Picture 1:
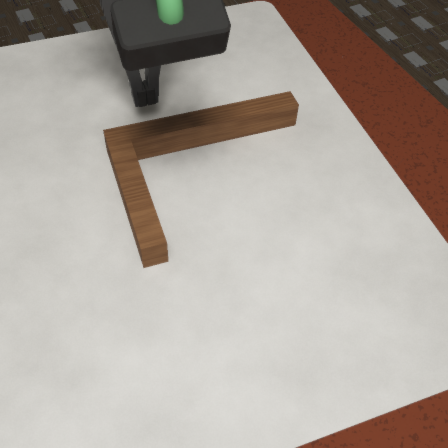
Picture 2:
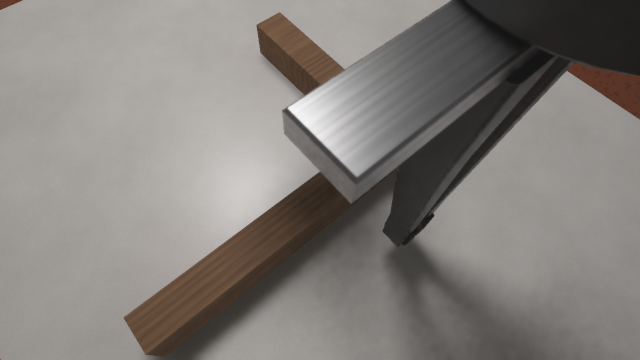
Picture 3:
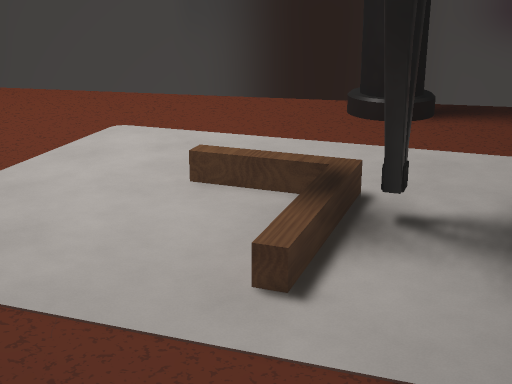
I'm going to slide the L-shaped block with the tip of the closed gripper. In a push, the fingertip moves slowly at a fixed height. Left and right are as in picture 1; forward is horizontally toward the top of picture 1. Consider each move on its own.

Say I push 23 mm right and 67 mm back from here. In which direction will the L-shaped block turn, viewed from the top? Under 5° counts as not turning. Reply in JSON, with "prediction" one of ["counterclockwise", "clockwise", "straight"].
{"prediction": "counterclockwise"}

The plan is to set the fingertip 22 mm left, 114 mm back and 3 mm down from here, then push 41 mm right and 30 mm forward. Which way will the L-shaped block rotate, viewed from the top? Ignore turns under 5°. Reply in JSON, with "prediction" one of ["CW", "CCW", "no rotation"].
{"prediction": "CCW"}

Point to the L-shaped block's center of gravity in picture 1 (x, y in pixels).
(179, 154)

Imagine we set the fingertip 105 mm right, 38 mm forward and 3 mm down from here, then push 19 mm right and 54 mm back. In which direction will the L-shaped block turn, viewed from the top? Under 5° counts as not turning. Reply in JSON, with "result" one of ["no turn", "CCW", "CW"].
{"result": "CW"}

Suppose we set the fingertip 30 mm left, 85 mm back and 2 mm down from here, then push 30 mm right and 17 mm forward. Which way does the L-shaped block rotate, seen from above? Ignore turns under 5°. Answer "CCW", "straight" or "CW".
straight

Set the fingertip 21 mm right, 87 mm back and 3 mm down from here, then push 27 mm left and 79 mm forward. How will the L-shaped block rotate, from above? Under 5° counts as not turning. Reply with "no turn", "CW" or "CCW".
CW
